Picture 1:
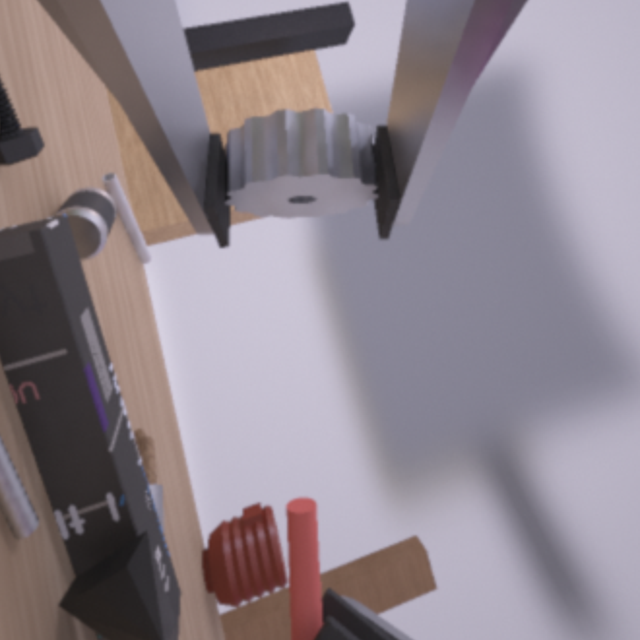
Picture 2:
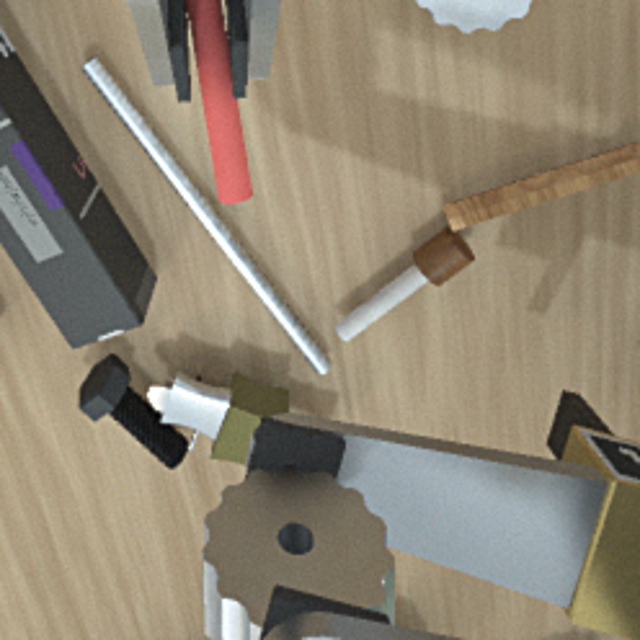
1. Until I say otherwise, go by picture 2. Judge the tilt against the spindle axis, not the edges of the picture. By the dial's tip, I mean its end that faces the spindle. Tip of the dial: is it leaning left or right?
Right.

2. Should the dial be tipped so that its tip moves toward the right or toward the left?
Its tip should move toward the left.

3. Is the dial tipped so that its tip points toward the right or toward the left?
Its tip points toward the right.

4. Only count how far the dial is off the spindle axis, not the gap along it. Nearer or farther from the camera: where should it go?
farther

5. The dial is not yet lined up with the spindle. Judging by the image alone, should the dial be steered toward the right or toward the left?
Toward the left

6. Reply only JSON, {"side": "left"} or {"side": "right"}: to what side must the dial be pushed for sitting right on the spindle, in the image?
{"side": "left"}
